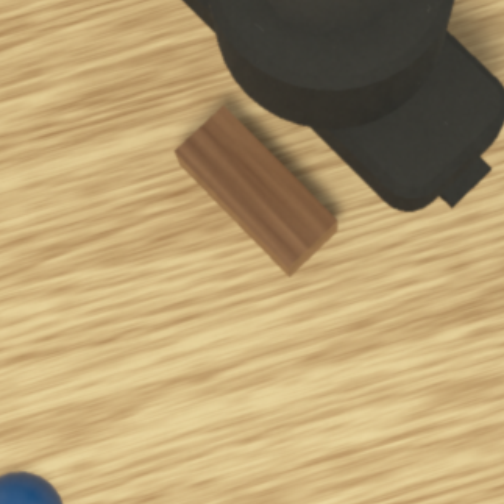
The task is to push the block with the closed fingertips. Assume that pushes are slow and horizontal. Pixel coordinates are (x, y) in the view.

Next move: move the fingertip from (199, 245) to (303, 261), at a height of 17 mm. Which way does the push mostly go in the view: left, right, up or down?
right

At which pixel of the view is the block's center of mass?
(256, 192)

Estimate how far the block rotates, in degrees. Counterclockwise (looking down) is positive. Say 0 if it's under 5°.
23
